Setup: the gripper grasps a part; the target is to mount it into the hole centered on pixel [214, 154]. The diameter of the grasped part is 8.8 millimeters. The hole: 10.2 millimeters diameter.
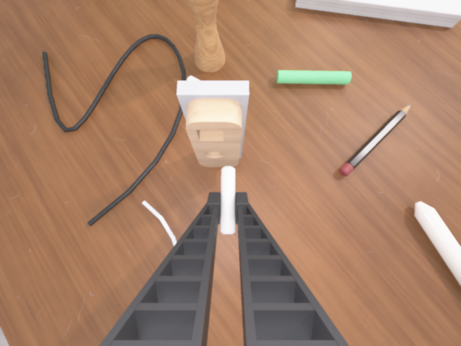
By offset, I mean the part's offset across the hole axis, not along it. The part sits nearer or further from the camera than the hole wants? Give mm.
Further, 4.2 mm.
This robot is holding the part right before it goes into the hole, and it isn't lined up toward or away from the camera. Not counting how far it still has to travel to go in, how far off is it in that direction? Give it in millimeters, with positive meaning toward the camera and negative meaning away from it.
-4.2 mm
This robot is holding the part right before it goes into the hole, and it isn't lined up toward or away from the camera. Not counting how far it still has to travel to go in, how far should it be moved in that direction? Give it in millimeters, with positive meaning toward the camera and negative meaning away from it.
+4.2 mm
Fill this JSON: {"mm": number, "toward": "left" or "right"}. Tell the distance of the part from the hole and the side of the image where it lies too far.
{"mm": 8.9, "toward": "right"}
